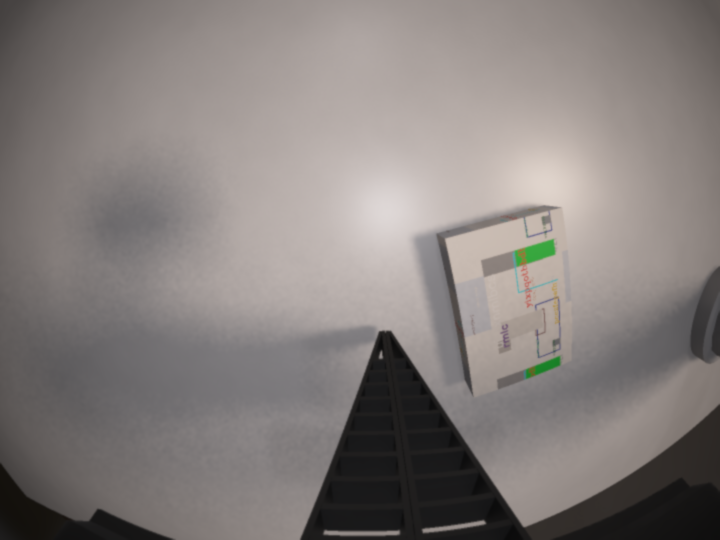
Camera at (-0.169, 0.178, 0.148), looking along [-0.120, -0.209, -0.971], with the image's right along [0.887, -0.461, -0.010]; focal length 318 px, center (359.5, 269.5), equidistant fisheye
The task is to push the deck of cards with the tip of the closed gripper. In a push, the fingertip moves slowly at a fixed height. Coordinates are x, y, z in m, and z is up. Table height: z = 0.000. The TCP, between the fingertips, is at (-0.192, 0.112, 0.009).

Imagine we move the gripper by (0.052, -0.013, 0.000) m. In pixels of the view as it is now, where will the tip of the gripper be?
(489, 312)

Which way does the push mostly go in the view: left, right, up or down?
right

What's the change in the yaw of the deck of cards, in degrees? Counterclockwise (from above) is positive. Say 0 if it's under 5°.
0

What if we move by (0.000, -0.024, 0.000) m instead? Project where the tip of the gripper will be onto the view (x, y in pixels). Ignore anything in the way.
(404, 374)
